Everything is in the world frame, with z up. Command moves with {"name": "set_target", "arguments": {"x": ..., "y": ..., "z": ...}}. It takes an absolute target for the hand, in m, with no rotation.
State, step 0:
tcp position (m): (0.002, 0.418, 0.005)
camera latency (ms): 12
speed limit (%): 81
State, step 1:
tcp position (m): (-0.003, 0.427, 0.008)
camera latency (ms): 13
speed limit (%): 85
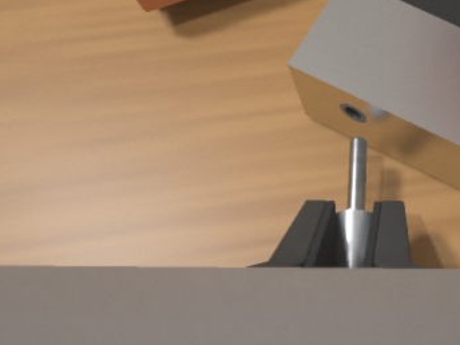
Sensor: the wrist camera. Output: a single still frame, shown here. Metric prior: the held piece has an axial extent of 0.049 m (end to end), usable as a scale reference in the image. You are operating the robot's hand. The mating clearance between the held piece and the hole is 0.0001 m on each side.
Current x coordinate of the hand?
-0.003 m
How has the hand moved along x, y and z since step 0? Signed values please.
(-0.005, 0.009, 0.003)
